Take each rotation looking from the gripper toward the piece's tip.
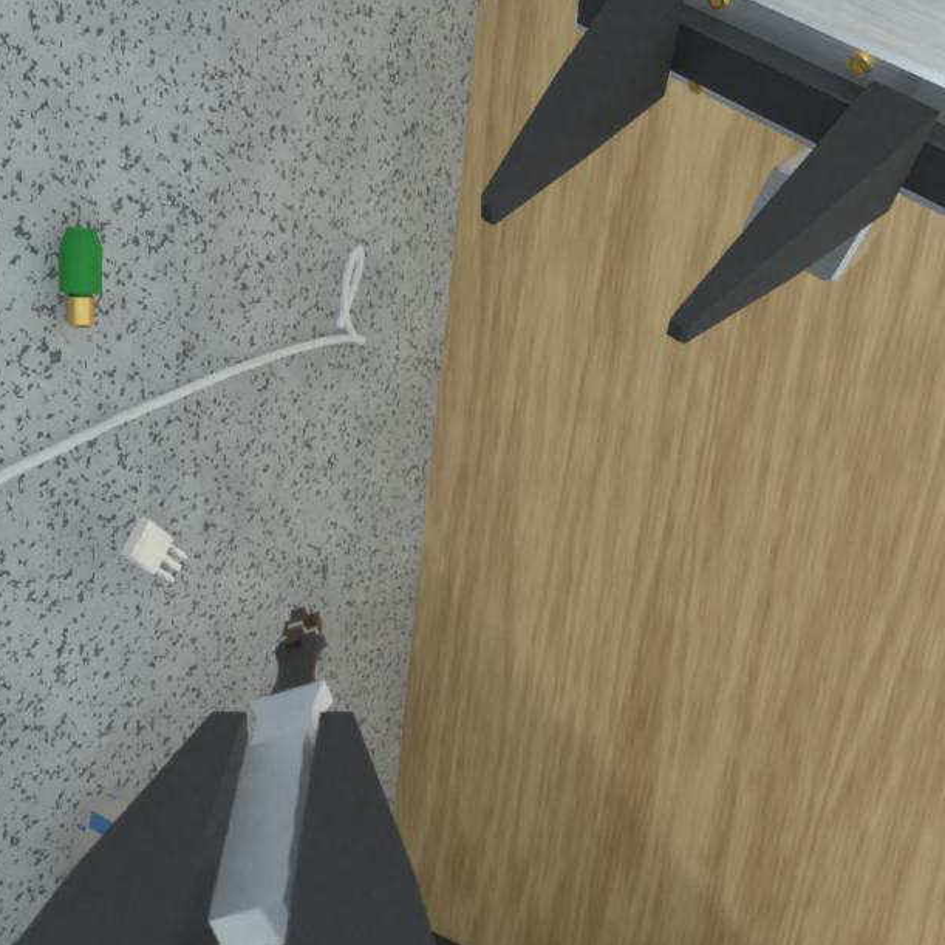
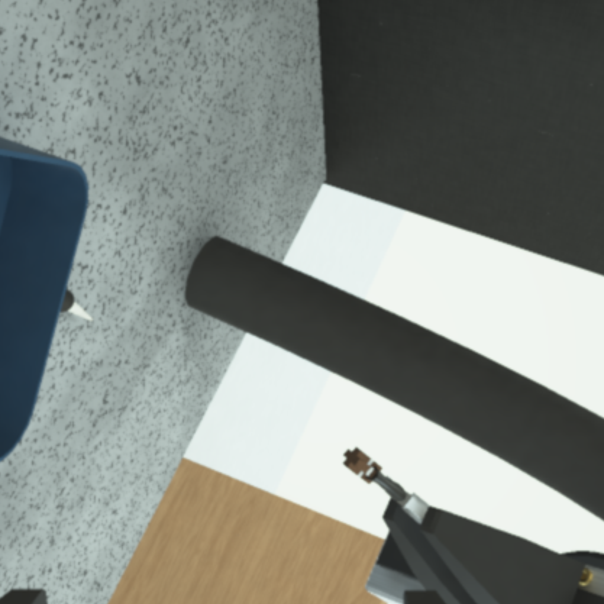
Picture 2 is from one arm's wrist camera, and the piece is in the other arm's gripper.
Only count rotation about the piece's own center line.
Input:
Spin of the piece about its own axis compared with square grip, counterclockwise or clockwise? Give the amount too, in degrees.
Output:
19° counterclockwise
